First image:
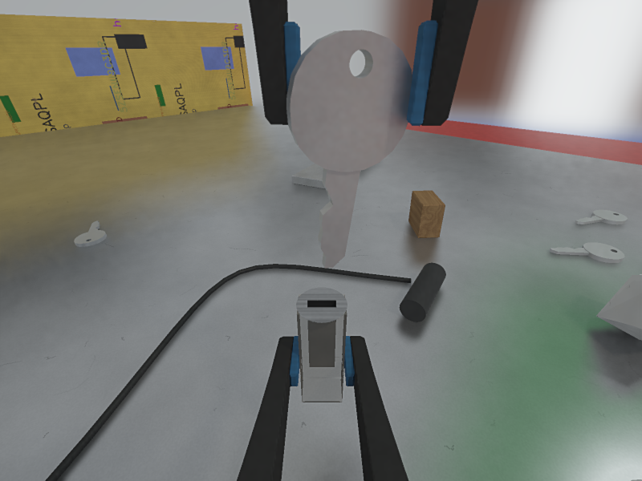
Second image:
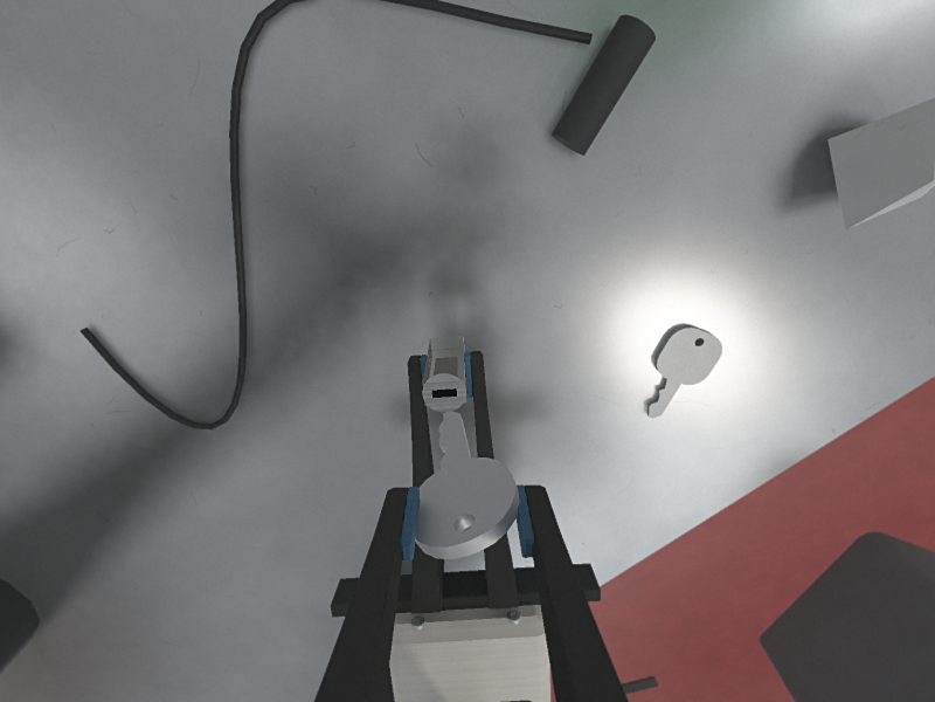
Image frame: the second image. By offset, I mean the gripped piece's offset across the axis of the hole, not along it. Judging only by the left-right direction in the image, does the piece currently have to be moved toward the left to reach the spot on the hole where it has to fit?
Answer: Yes
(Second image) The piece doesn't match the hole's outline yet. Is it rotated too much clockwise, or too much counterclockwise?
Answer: It's rotated too much counterclockwise.
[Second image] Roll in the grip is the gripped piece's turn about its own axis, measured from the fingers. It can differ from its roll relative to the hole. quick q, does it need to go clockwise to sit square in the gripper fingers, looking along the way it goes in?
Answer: yes
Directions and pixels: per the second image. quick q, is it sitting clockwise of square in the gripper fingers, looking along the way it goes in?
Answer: no
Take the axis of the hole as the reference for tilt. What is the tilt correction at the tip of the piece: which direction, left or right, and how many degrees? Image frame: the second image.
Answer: Right, 6°
